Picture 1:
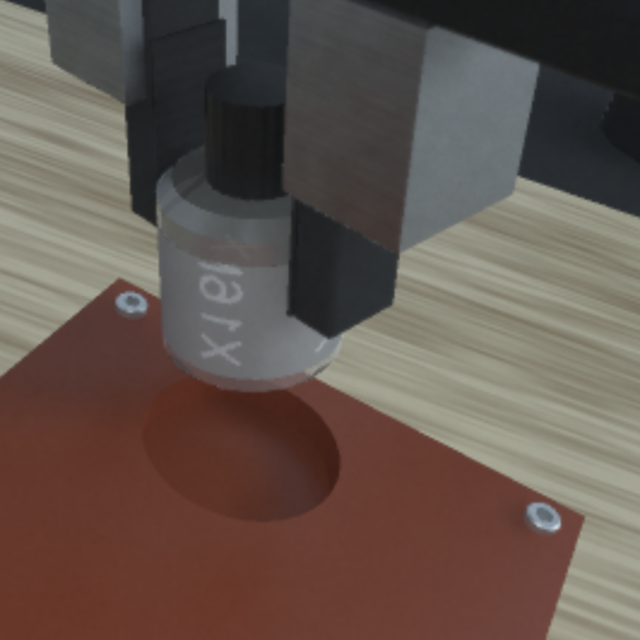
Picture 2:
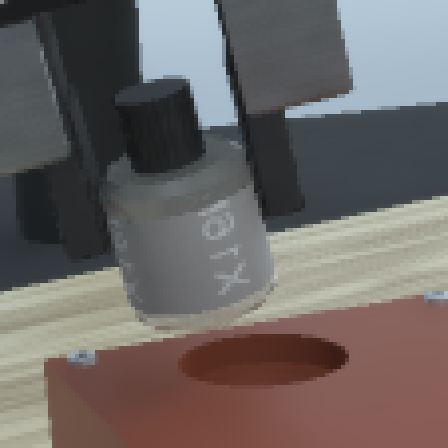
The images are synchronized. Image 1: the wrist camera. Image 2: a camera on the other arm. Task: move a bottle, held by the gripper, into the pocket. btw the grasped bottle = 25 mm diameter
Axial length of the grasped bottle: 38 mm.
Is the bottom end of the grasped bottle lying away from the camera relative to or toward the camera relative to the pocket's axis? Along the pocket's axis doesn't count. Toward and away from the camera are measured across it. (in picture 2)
Away

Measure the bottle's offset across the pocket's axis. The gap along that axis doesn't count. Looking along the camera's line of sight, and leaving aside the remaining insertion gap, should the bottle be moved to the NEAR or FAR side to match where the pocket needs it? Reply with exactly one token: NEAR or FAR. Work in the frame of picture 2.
NEAR

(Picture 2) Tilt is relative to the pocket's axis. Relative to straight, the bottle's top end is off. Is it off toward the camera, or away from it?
toward

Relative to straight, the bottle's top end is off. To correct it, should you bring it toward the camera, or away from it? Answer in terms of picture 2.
away

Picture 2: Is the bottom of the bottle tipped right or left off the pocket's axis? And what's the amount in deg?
10° right
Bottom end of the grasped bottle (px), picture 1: (251,344)
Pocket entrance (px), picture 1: (242,442)
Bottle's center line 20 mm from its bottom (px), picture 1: (254,220)
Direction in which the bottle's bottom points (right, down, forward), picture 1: [0.00, 0.78, 0.63]
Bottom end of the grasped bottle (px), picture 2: (206,303)
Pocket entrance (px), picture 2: (263,358)
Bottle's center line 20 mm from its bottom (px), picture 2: (178,195)
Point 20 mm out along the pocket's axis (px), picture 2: (256,242)
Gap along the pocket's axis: 8 mm
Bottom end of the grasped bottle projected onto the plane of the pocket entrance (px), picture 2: (209,348)
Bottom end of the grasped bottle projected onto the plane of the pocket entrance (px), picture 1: (238,386)
